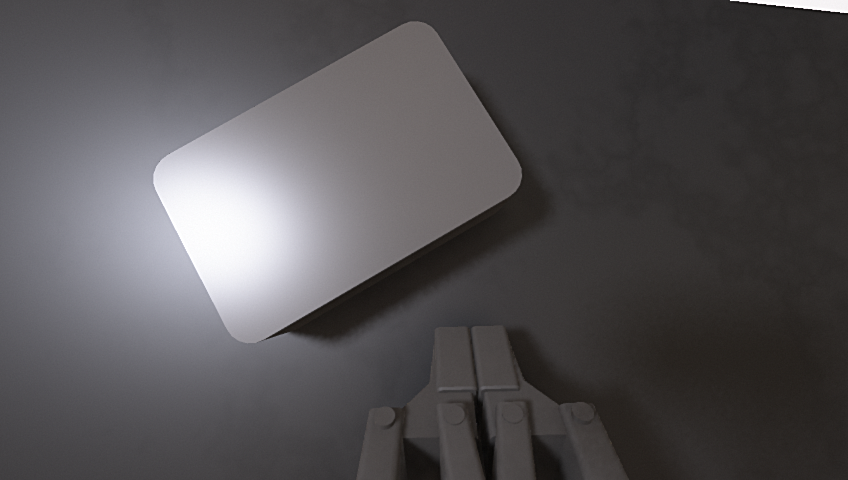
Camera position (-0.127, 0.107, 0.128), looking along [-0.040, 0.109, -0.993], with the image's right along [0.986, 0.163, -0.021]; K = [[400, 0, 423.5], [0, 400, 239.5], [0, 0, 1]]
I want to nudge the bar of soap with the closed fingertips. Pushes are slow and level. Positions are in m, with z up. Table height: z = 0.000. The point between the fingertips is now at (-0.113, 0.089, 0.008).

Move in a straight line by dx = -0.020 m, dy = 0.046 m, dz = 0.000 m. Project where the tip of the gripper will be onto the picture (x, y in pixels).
(427, 188)

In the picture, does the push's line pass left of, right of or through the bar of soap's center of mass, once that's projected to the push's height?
Right of it

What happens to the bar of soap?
It slides, and turns counterclockwise by about 25° (seen from above).

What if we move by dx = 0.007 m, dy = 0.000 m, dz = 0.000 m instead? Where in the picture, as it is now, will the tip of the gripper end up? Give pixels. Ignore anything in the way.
(492, 357)

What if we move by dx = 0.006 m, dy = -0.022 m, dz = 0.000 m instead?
(478, 434)

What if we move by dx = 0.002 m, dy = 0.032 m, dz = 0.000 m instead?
(490, 245)

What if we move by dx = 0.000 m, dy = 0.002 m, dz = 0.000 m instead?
(470, 345)

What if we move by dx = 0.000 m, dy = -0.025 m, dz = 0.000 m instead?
(455, 442)
